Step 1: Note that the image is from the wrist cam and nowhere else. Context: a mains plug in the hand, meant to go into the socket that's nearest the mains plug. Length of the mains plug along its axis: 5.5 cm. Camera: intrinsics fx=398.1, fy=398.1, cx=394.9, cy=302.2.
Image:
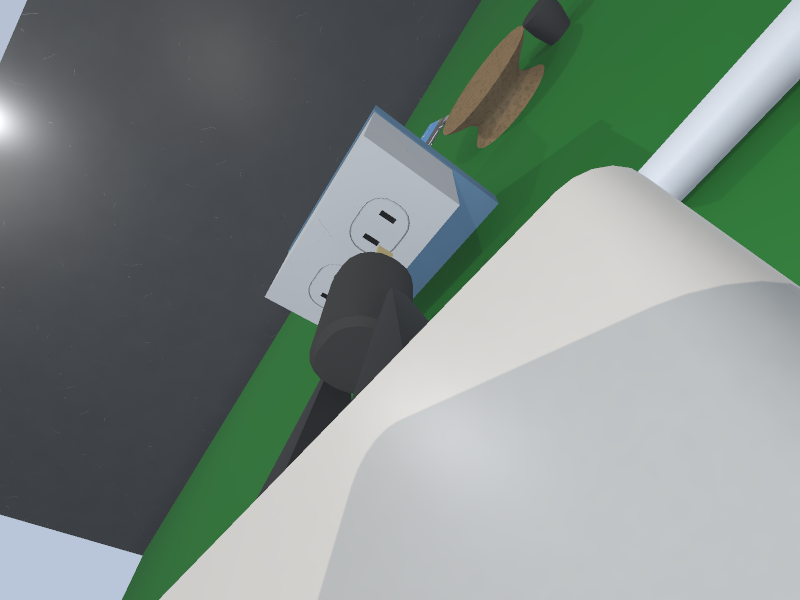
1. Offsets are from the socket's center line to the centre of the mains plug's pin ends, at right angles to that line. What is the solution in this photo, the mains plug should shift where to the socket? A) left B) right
A
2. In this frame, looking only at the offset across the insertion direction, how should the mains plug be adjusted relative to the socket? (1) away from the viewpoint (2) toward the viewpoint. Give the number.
2
